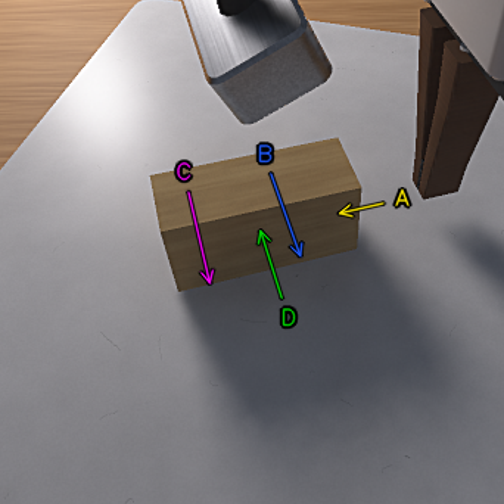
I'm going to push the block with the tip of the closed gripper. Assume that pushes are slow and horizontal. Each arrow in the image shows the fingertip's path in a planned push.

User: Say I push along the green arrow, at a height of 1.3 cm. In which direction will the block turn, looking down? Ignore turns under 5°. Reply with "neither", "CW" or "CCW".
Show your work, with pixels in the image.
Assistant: The push goes from (281, 298) to (260, 231).
In the image, it goes mostly up.
The center of mass is at (258, 214). Projected to the push's height, it's at (259, 225).
The push's line passes through the center of mass.
Pushing up, through the center of mass, slides it with almost no turn.
Answer: neither
